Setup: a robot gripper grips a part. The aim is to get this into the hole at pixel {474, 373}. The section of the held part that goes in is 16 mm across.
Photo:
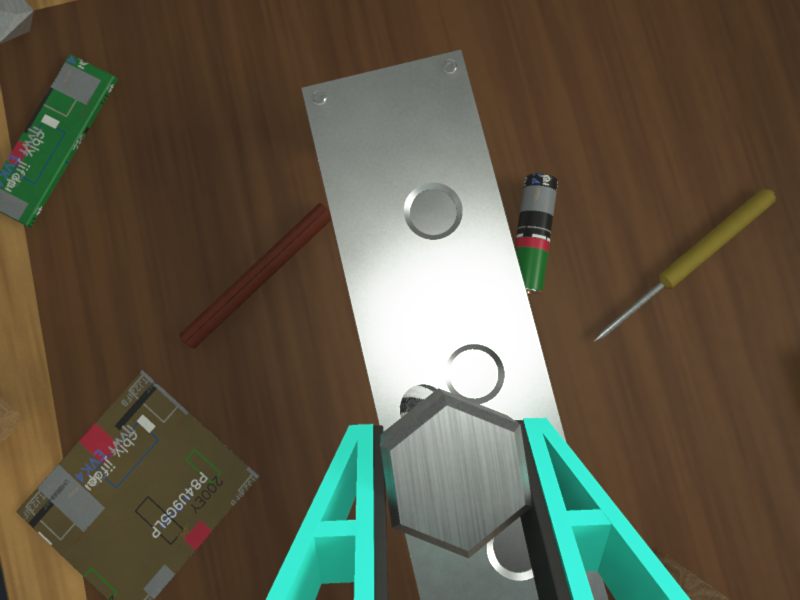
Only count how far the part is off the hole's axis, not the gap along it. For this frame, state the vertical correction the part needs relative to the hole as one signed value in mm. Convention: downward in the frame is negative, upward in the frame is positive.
+11.0 mm

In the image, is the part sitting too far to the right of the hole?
No

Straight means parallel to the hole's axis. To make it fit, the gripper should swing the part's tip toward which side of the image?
Right

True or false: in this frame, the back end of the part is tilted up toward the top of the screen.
False

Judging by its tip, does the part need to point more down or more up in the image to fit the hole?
down
